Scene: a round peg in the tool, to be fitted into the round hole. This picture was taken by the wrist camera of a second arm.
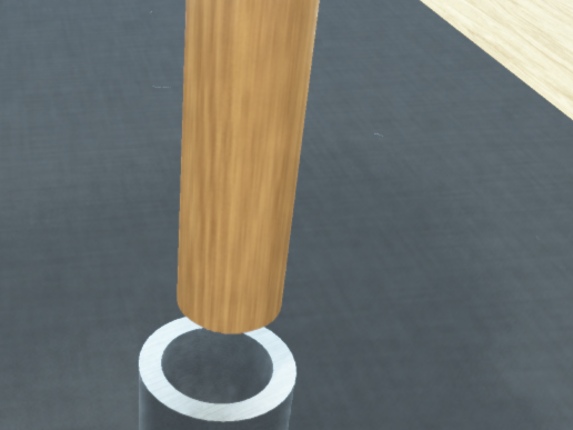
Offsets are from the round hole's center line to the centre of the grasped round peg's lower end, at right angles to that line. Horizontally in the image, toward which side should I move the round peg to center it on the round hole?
The left.

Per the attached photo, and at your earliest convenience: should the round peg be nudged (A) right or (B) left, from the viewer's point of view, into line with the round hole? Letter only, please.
B

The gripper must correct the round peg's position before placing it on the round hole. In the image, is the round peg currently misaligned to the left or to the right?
To the right
